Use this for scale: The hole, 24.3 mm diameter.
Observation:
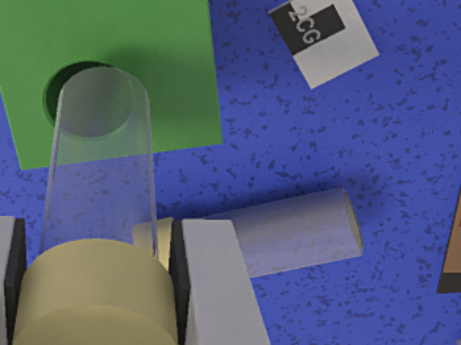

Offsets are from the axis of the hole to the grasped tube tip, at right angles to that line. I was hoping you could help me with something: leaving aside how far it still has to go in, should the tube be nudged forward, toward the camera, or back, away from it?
back
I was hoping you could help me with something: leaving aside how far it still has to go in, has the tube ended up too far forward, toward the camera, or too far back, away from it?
forward
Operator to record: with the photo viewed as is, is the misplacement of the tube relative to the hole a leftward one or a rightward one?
Rightward
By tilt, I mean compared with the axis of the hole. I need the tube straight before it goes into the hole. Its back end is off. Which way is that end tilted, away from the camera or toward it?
Away from the camera.
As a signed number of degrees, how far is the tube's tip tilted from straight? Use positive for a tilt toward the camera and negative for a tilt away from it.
+5°
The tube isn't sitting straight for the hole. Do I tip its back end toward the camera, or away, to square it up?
Toward
